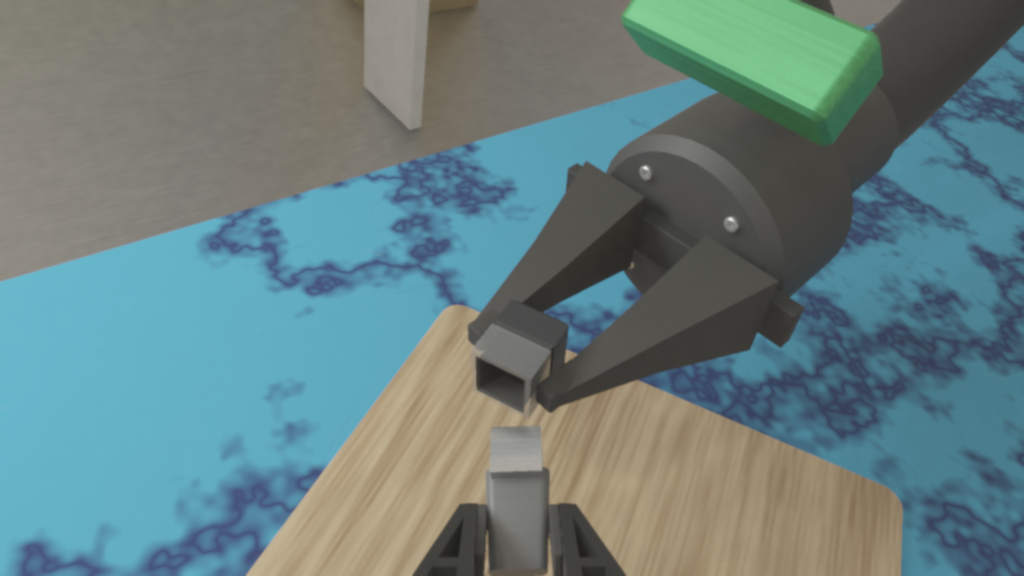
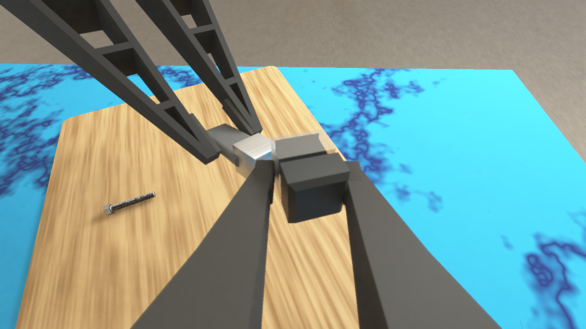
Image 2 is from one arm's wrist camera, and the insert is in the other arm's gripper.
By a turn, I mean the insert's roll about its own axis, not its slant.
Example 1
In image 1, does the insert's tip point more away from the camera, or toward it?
Away
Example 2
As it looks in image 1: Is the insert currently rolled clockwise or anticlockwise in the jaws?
Anticlockwise
